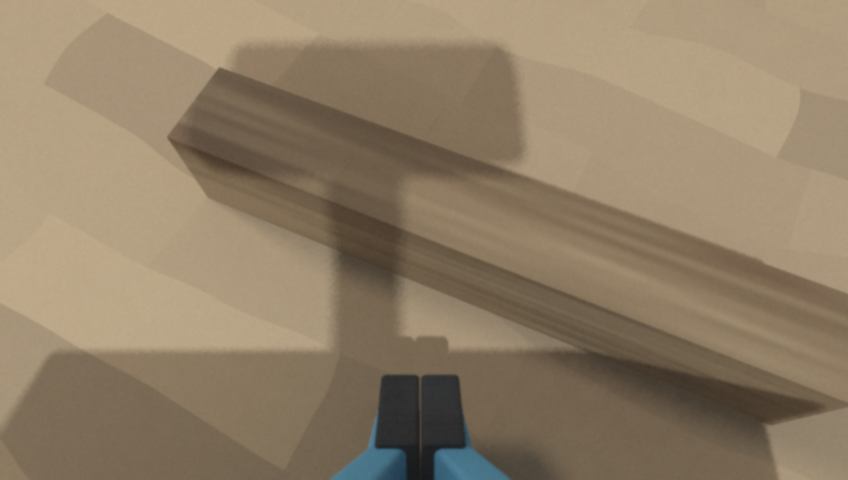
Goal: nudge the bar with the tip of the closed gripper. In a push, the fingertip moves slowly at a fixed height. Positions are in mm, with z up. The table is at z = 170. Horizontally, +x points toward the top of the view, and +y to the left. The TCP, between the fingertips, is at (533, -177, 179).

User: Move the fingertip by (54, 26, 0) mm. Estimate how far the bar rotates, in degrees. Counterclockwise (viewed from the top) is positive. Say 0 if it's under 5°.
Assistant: -13
